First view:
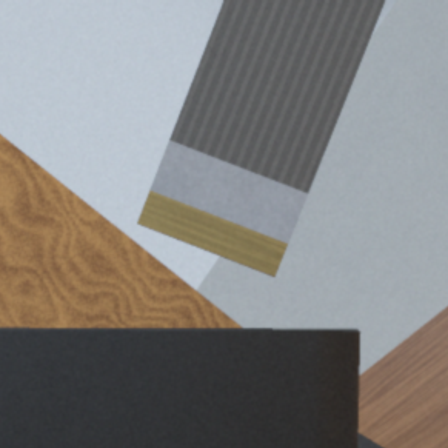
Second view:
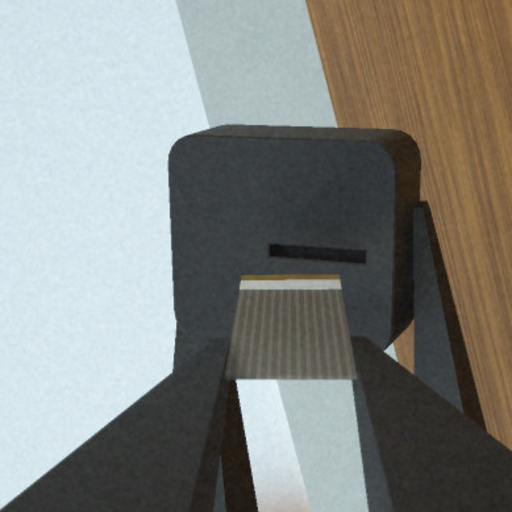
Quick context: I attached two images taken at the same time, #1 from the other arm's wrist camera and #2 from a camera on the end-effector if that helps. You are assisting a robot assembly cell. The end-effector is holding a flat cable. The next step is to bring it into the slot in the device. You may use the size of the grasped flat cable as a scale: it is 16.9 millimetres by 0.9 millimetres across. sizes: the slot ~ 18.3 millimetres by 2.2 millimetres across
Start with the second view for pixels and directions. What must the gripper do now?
Tilt the flat cable's back end 21 deg left, pivoting on its tip. Shift the flat cable 1.5 mm right and 2.2 mm toward the top of the picture. Then slide it straight in.
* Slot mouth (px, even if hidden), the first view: (217, 329)
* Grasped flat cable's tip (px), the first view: (205, 250)
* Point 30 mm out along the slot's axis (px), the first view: (221, 66)
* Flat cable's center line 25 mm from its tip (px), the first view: (288, 41)
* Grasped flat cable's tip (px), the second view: (290, 277)
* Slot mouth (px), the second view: (316, 254)
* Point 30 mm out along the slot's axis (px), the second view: (251, 295)
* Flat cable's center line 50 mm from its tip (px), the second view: (290, 364)
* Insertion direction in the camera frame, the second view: [0.41, -0.33, 0.85]
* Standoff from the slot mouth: 9.0 mm
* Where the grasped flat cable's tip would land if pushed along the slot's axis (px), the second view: (308, 265)
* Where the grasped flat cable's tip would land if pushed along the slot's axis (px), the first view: (204, 329)
